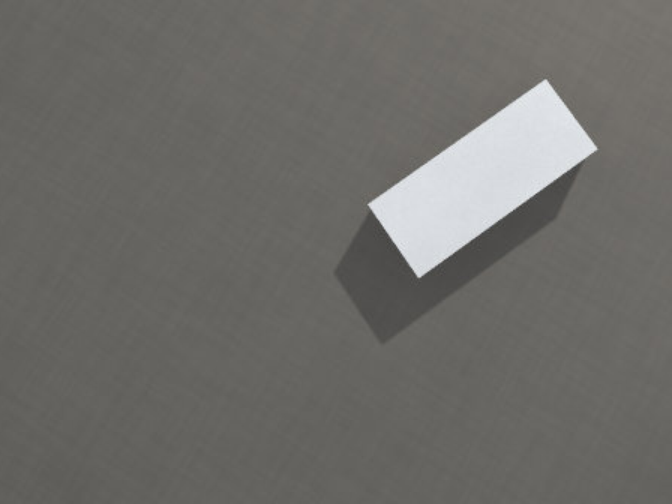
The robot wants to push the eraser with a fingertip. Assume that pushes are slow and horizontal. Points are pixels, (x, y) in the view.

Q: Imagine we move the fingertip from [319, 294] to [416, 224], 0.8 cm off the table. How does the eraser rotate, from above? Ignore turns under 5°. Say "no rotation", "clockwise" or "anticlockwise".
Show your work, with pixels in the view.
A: In the view, it goes mostly right.
The center of mass is at [482, 178].
The push's line passes through the center of mass.
Pushing right, through the center of mass, slides it with almost no turn.
Answer: no rotation
